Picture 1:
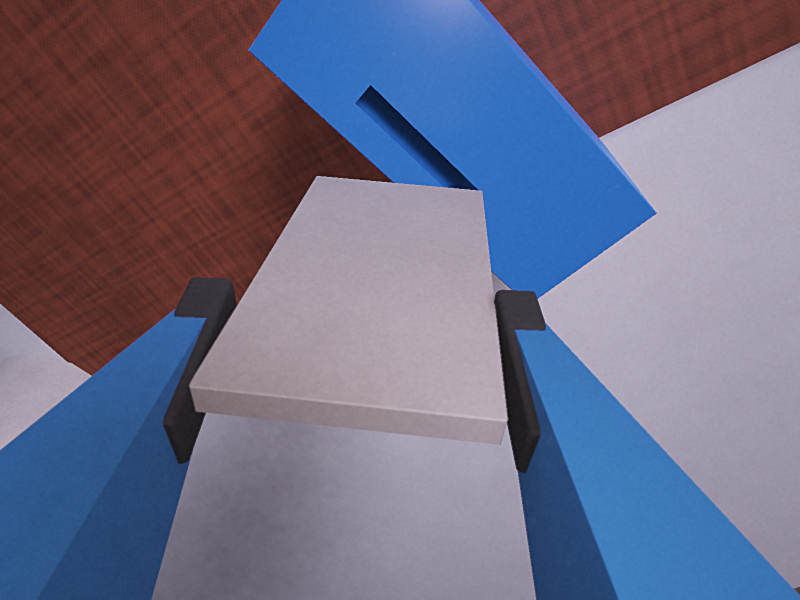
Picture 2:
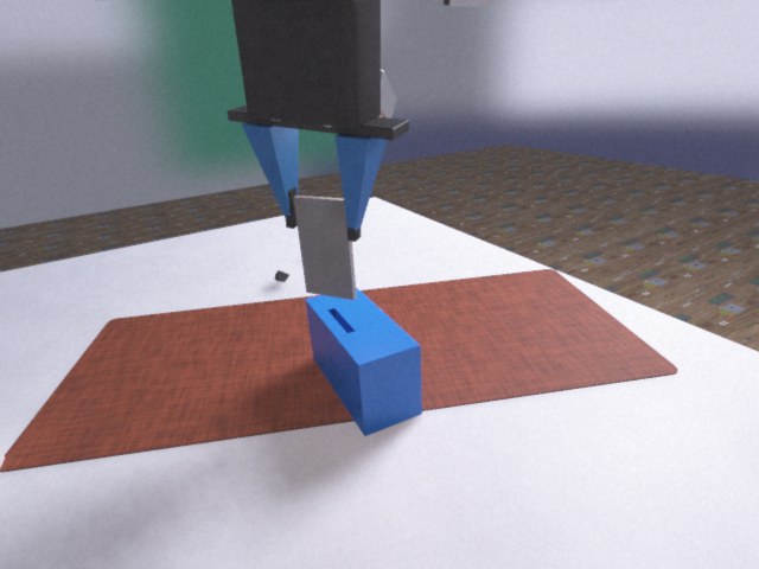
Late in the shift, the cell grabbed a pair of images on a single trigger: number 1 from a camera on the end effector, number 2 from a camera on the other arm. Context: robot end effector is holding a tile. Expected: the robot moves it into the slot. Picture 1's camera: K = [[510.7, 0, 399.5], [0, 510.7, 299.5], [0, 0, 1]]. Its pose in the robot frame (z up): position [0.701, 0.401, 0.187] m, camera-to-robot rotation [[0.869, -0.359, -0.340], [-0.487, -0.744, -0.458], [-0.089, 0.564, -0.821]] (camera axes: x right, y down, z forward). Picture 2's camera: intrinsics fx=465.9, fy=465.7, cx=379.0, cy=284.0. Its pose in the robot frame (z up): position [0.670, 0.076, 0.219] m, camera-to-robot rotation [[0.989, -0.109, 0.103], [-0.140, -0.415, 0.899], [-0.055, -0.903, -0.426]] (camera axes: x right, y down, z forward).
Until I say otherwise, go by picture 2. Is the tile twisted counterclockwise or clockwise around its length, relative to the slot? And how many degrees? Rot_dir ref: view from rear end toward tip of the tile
counterclockwise, 39 degrees

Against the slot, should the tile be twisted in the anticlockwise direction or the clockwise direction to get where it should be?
clockwise

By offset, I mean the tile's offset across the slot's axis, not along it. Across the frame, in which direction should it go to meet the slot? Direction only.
right

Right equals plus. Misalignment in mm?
-4.8 mm

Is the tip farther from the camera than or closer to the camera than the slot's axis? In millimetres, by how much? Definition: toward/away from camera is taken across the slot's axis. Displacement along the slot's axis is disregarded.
closer, 1.1 mm

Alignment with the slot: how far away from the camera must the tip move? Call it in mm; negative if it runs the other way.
1.1

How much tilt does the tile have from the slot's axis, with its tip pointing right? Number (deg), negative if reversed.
0
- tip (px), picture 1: (398, 192)
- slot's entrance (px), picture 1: (420, 149)
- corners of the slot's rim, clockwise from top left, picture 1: (370, 84), (480, 191), (464, 206), (355, 103)
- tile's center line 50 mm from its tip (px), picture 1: (367, 323)
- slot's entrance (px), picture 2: (340, 320)
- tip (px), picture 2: (331, 295)
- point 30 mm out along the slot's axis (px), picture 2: (336, 281)
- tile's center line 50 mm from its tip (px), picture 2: (323, 226)
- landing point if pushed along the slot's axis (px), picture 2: (334, 321)
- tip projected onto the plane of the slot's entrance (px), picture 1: (405, 161)

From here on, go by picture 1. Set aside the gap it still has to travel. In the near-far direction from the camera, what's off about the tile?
It's too far from the camera.
